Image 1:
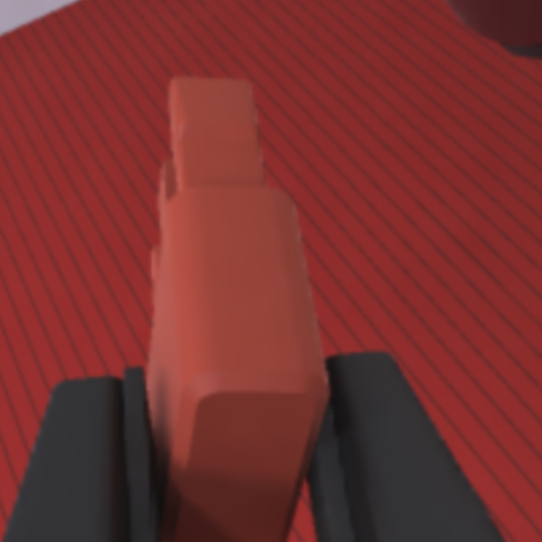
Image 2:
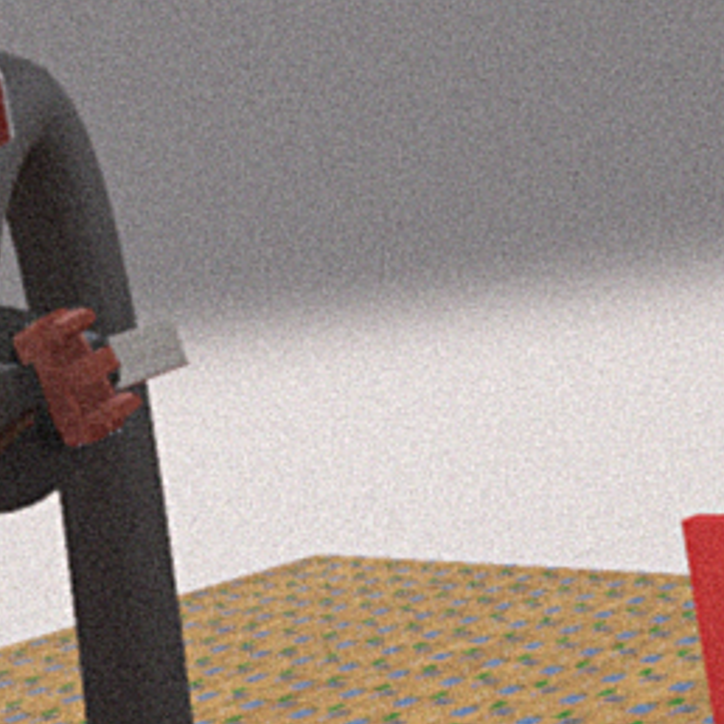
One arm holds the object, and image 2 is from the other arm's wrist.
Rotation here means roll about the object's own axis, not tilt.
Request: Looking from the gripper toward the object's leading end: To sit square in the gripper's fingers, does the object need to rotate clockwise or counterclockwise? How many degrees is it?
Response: counterclockwise, 9°

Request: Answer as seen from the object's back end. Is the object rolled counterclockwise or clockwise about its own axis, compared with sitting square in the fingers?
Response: clockwise

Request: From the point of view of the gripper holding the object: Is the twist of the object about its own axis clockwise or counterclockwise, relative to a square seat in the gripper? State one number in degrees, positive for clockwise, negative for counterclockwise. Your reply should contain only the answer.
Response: 9

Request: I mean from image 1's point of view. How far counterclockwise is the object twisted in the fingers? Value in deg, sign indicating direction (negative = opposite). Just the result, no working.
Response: -9

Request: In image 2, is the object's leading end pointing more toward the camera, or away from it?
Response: toward
